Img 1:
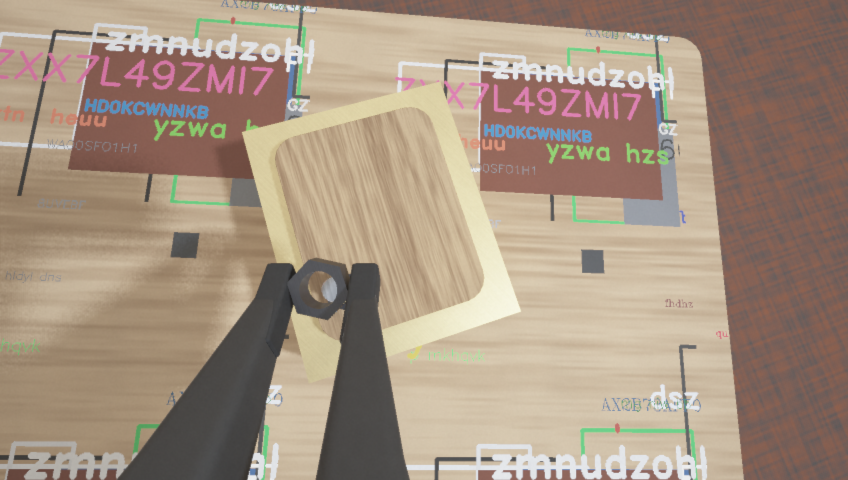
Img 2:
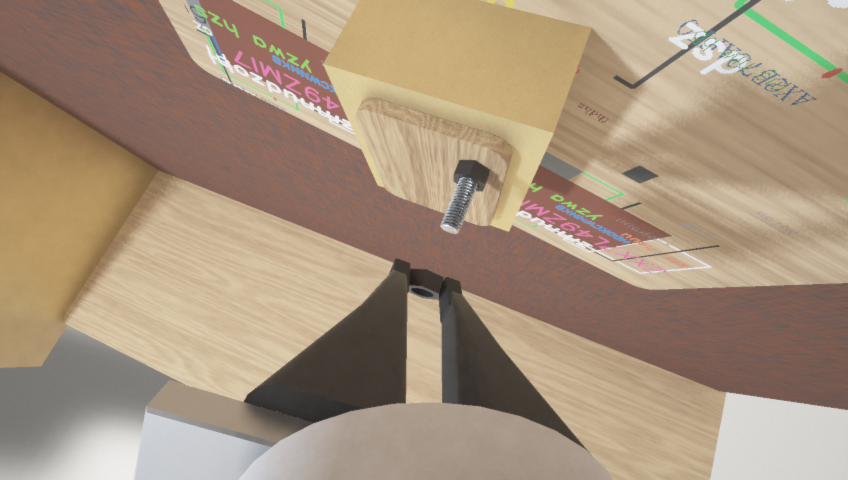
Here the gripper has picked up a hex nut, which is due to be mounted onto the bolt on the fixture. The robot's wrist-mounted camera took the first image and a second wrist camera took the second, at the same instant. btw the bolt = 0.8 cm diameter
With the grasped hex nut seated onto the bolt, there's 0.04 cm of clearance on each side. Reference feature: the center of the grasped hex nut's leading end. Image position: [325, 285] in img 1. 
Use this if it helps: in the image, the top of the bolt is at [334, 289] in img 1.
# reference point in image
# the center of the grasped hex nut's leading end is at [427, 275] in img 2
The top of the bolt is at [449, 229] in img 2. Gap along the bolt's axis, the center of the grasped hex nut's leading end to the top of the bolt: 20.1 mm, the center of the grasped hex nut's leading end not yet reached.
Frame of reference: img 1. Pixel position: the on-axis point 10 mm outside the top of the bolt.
[328, 288]
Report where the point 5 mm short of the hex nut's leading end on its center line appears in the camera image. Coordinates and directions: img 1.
[320, 288]
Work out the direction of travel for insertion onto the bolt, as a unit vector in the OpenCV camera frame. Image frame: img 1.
[-0.07, 0.16, 0.98]
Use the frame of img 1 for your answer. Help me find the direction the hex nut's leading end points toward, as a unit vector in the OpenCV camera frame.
[0.00, -0.03, 1.00]
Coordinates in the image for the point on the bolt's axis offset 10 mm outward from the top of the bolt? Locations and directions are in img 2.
[439, 252]
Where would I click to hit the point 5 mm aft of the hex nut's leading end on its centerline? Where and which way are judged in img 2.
[423, 288]
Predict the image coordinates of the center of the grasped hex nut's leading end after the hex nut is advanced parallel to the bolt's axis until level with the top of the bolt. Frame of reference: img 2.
[446, 228]
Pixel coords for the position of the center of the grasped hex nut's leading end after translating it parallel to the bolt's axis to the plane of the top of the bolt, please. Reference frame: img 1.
[338, 288]
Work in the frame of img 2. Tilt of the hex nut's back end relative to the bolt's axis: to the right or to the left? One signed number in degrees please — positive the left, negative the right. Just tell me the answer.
-6
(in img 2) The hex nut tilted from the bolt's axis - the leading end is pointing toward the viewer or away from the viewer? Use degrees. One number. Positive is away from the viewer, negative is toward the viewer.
10
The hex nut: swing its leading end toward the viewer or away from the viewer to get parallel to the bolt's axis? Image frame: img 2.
toward
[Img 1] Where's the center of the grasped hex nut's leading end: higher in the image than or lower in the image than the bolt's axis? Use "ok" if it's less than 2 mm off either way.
ok
